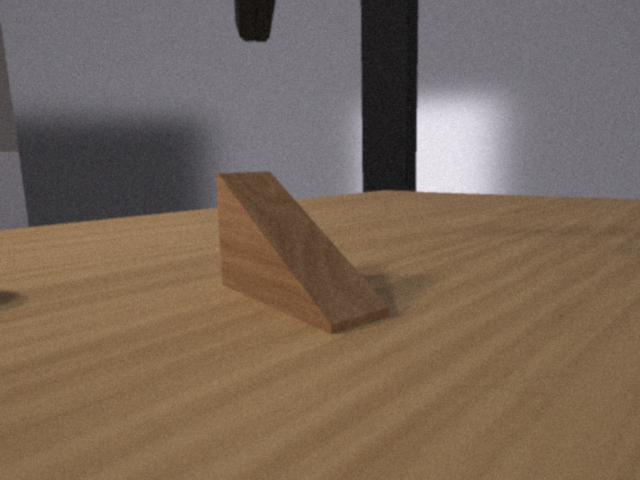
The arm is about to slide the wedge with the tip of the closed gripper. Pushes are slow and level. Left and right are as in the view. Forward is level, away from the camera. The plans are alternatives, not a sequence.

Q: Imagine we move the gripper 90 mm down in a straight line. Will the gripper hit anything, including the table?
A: No

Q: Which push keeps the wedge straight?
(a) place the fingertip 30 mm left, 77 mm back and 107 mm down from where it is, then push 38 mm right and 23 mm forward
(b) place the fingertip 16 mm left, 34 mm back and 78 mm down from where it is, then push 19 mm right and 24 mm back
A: (b)

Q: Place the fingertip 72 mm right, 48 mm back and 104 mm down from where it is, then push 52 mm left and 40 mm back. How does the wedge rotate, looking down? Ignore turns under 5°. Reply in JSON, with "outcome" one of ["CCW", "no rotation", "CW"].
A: {"outcome": "CW"}

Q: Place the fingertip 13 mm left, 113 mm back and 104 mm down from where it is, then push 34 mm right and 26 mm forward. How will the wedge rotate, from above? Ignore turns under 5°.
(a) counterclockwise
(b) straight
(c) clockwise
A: a

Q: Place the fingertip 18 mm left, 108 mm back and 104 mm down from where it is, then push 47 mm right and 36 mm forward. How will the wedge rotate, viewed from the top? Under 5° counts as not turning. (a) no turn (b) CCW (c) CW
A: b

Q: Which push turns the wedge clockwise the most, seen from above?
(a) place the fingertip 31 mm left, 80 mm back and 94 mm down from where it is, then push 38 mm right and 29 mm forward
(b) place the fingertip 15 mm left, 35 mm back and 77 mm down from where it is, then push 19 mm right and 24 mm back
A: (a)
